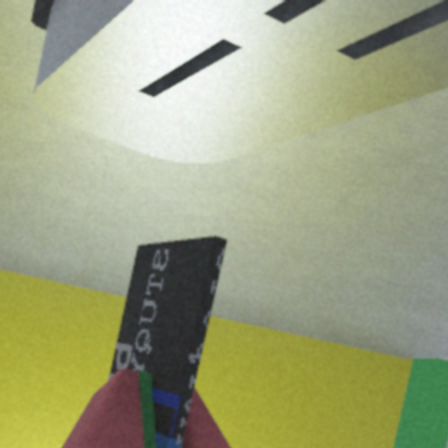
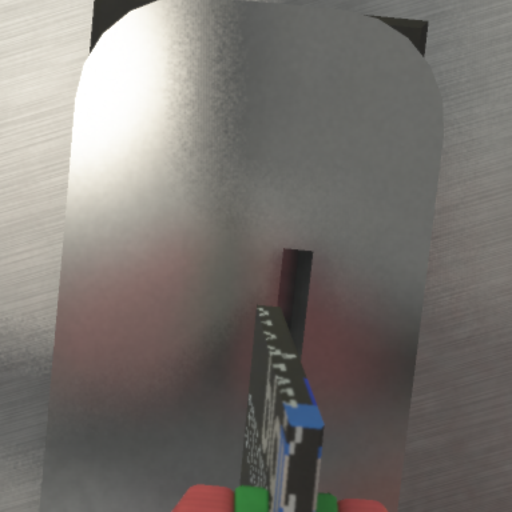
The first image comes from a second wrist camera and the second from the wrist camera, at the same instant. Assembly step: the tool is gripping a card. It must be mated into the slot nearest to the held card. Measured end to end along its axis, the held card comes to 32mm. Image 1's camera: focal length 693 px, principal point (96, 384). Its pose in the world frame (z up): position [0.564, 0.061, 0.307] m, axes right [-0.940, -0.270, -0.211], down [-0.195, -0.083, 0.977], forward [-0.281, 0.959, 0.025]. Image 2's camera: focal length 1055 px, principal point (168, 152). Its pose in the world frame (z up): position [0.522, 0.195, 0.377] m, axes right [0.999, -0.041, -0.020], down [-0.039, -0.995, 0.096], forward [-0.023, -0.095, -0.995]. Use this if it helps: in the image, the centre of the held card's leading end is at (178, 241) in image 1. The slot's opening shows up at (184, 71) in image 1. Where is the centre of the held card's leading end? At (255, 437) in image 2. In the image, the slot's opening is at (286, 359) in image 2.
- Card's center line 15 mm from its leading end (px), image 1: (156, 338)
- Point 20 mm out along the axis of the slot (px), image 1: (155, 204)
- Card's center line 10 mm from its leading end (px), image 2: (263, 480)
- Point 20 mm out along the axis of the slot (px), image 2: (305, 422)
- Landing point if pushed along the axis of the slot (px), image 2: (242, 358)
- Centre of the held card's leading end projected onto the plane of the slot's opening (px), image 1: (212, 83)
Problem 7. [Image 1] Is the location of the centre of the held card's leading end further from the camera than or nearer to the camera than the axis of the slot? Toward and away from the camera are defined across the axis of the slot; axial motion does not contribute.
Further
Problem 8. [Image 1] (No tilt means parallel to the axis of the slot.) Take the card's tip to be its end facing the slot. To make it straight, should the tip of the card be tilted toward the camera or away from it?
The tip should be tilted 2° away from the camera.
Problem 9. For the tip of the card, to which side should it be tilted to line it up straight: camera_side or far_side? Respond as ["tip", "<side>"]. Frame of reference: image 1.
["tip", "far_side"]
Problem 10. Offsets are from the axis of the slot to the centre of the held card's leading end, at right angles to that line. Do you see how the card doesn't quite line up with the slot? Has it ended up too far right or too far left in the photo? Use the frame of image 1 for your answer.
It's ended up too far right.
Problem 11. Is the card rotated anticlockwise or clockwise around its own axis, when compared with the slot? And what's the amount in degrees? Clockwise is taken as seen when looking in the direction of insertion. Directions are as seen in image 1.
Anticlockwise, 1 degree
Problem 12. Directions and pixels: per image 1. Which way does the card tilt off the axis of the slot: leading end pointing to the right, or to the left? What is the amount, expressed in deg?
0 degrees
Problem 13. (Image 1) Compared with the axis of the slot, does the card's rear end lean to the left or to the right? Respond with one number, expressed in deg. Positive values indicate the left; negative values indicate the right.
0
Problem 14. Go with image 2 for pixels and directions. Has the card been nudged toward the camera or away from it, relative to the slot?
Toward it
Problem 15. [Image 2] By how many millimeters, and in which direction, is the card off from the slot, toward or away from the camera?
1.4 mm toward the camera
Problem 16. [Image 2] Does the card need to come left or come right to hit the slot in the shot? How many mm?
Right, 4.7 mm
